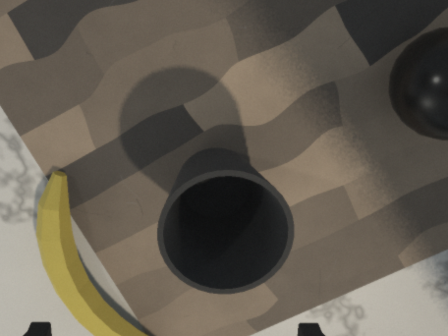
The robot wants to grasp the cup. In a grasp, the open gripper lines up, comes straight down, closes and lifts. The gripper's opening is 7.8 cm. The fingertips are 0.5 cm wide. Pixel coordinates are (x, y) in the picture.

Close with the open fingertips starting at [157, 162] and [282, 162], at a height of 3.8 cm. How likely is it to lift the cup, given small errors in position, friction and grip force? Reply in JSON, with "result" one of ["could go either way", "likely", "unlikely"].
{"result": "unlikely"}
